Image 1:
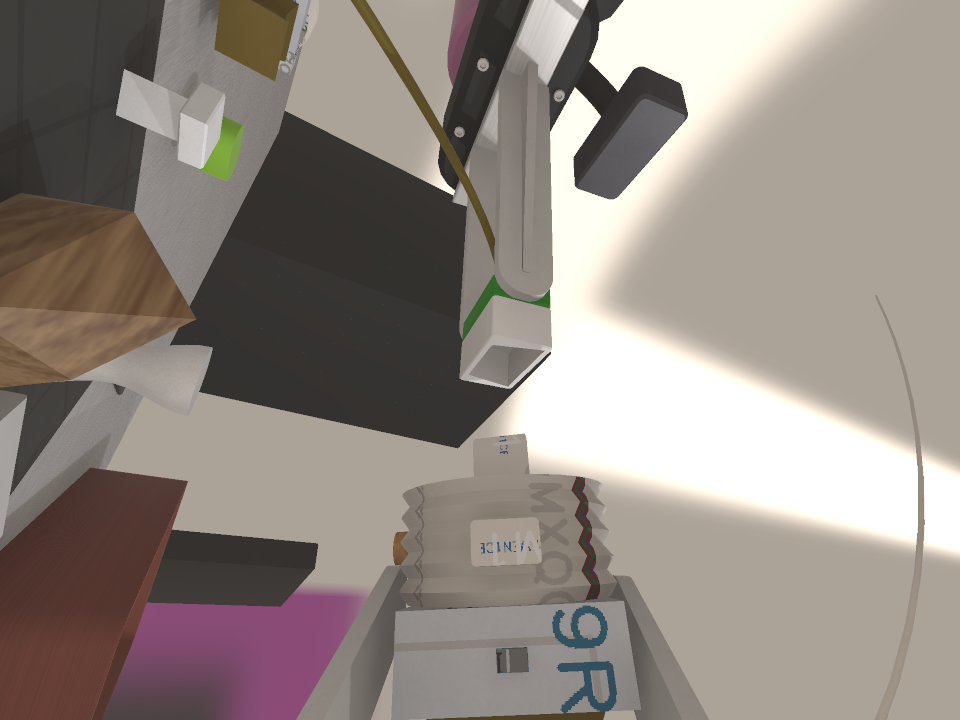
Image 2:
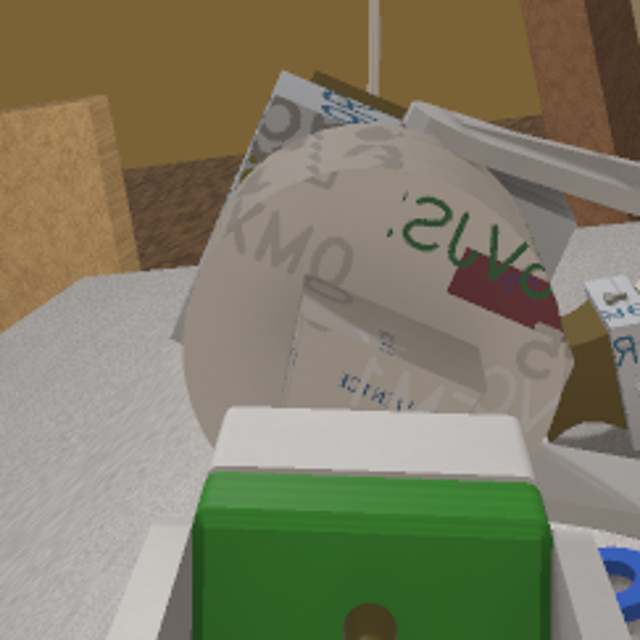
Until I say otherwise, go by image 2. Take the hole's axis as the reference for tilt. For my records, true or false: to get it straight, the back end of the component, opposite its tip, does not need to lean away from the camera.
False
